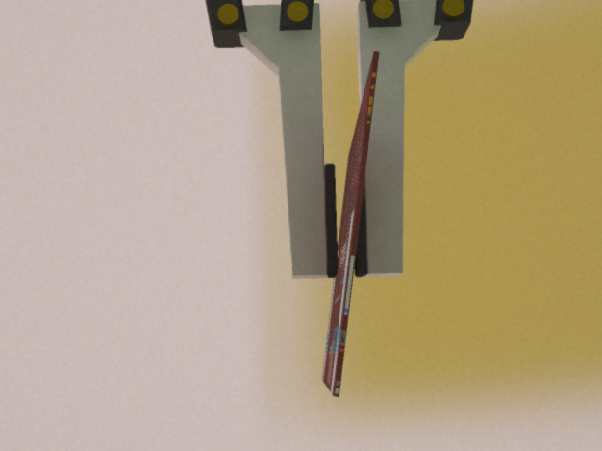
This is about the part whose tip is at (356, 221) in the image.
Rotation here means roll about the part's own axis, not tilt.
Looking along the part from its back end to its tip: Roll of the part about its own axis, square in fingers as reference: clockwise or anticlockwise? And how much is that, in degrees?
8° anticlockwise
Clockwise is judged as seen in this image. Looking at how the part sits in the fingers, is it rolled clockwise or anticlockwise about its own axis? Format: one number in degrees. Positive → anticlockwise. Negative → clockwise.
-8
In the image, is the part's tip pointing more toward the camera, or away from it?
Toward
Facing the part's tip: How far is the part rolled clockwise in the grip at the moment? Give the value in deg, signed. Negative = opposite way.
8
